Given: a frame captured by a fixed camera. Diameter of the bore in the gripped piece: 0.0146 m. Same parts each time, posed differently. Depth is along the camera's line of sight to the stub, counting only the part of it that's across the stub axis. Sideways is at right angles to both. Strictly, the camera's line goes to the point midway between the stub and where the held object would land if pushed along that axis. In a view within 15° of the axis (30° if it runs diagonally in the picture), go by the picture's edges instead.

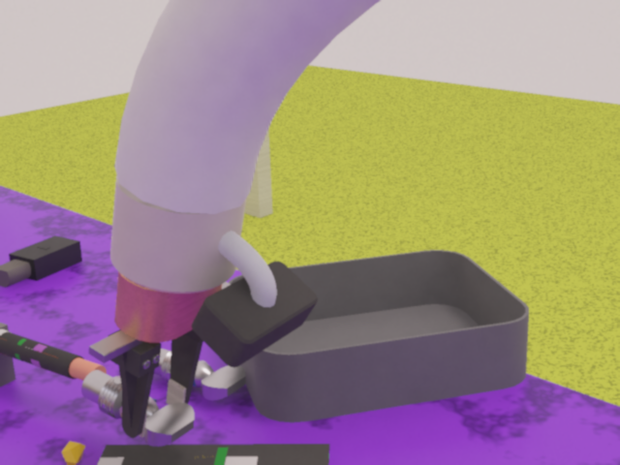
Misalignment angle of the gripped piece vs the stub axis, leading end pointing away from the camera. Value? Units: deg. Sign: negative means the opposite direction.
-5.4
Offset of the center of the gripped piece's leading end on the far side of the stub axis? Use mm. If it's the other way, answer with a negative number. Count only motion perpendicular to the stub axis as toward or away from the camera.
-13
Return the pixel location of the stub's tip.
(99, 375)
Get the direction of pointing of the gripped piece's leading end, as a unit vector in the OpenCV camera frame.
[-0.82, -0.29, 0.49]

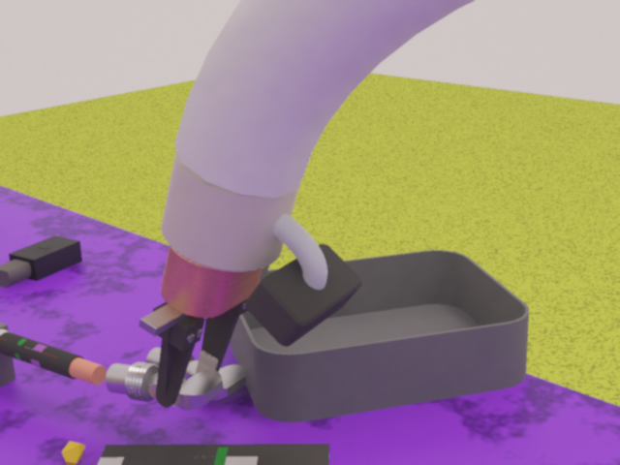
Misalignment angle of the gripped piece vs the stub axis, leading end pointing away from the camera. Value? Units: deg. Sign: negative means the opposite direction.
-4.6
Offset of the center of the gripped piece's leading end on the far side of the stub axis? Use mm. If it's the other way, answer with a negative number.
1
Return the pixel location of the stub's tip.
(99, 375)
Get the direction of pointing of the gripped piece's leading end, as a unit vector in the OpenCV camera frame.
[-0.90, -0.04, 0.44]

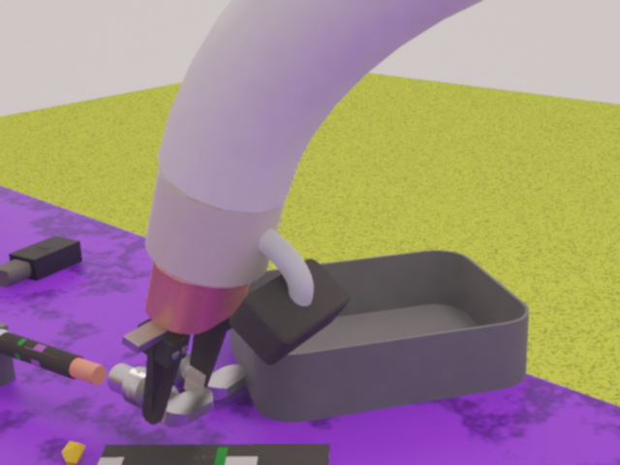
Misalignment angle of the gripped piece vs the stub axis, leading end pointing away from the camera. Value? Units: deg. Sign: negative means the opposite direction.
4.2
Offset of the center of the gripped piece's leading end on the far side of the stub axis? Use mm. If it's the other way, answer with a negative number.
4
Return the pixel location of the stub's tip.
(99, 375)
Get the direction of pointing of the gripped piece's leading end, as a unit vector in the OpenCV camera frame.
[-0.77, -0.18, 0.61]

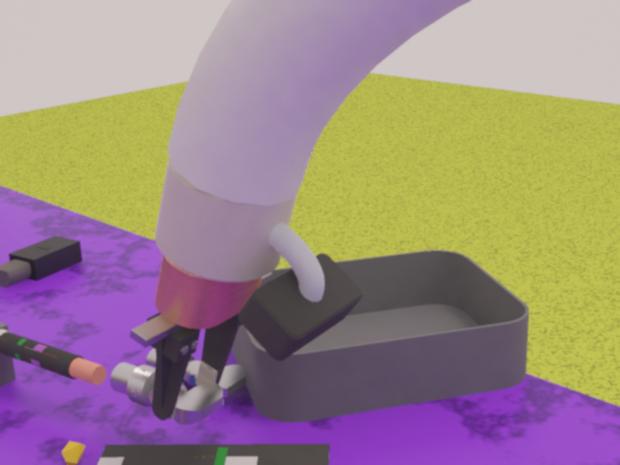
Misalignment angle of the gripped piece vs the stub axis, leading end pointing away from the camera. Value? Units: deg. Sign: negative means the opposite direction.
0.0
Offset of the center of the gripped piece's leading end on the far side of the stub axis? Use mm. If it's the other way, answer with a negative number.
-5
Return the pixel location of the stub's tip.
(99, 375)
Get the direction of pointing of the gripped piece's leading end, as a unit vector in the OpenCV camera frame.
[-0.82, -0.16, 0.54]

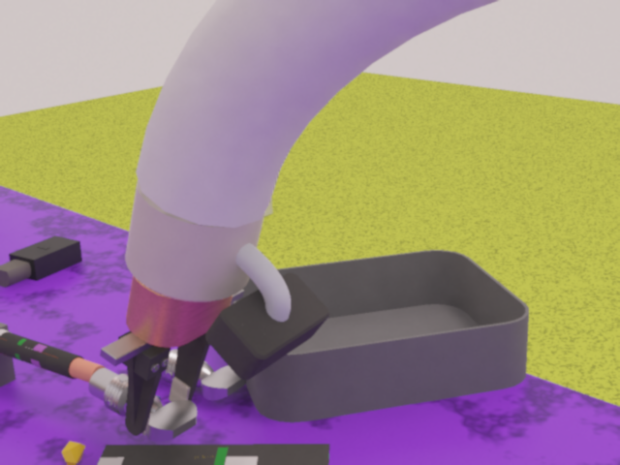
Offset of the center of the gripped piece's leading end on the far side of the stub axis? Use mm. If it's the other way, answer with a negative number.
-4
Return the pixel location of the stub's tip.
(99, 375)
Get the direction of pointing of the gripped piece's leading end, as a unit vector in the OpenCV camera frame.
[-0.79, -0.28, 0.54]

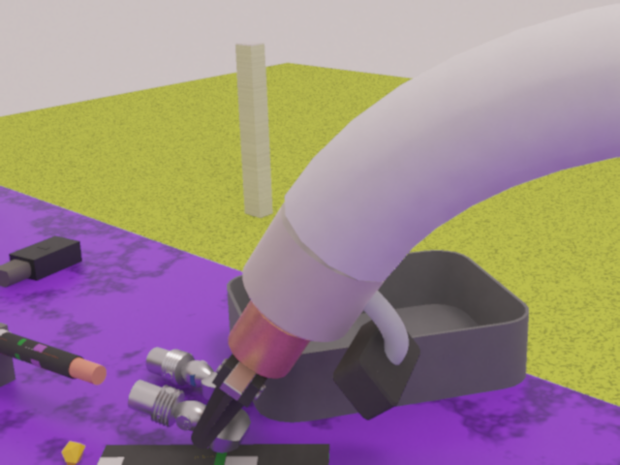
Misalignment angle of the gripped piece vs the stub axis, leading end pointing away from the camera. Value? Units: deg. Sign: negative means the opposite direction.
-22.4
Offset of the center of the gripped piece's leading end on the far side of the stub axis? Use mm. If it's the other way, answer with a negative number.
3
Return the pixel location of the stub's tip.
(99, 375)
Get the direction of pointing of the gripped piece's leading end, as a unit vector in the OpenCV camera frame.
[-0.93, -0.30, 0.20]

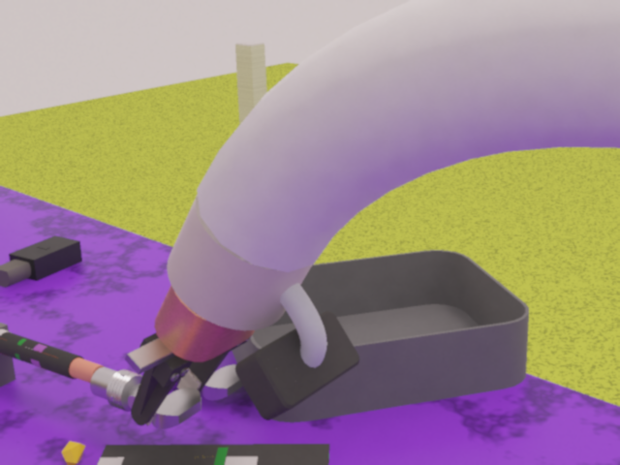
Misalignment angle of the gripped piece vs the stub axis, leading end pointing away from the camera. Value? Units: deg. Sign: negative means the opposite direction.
0.0
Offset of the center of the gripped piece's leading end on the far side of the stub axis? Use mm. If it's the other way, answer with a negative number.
-4
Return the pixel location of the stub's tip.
(99, 375)
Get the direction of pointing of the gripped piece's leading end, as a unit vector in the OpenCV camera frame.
[-0.82, -0.16, 0.54]

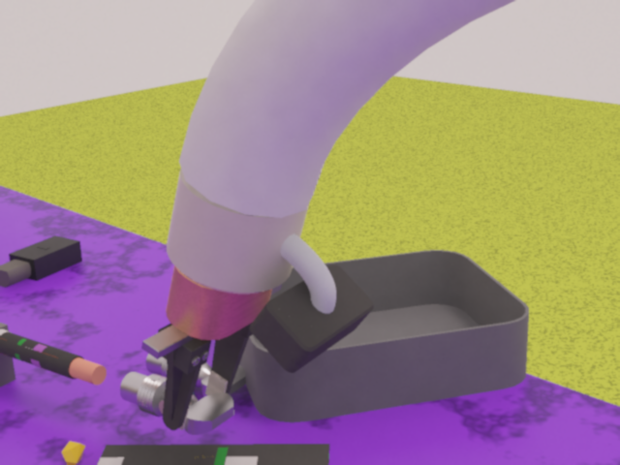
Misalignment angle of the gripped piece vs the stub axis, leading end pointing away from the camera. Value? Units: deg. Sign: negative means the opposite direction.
0.0
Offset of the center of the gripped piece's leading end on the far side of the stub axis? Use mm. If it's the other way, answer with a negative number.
0
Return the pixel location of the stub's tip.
(99, 375)
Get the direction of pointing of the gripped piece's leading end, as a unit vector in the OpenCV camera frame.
[-0.82, -0.16, 0.54]
